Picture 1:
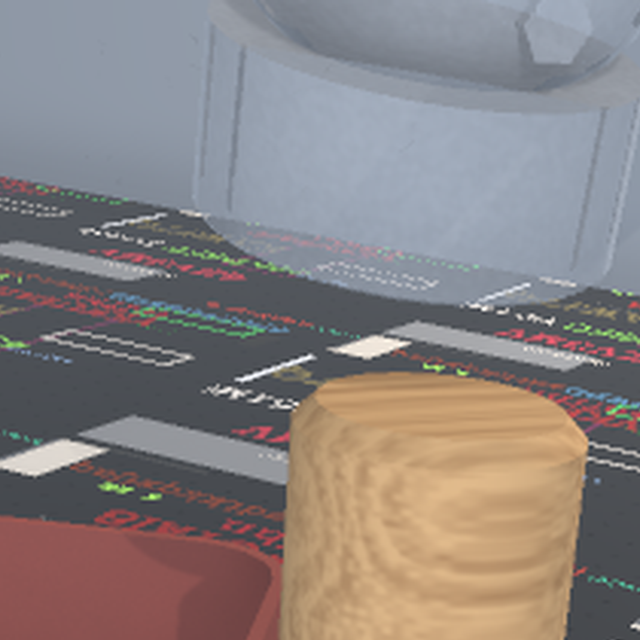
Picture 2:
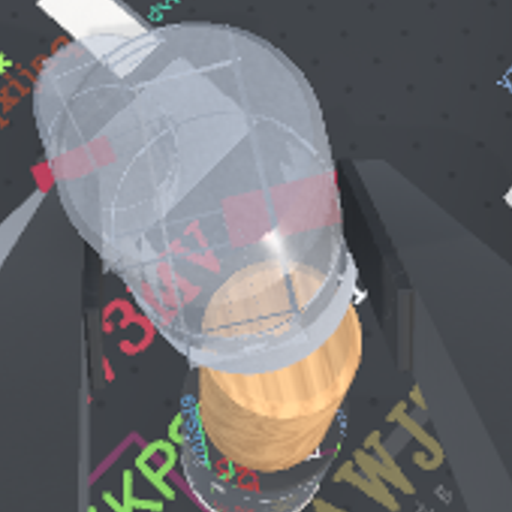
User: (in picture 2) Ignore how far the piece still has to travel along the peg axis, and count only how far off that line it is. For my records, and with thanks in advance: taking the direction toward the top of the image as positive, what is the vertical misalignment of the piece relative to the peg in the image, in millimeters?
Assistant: +6.6 mm
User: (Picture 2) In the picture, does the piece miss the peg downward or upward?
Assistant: It misses upward in the picture.
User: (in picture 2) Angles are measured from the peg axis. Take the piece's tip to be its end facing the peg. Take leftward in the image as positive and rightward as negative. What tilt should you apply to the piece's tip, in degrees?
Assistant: 10°
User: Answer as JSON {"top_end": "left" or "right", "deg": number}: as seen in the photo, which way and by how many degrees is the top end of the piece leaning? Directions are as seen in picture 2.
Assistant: {"top_end": "left", "deg": 10}
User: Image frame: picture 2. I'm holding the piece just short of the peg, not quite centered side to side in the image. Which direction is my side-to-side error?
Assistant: Leftward.
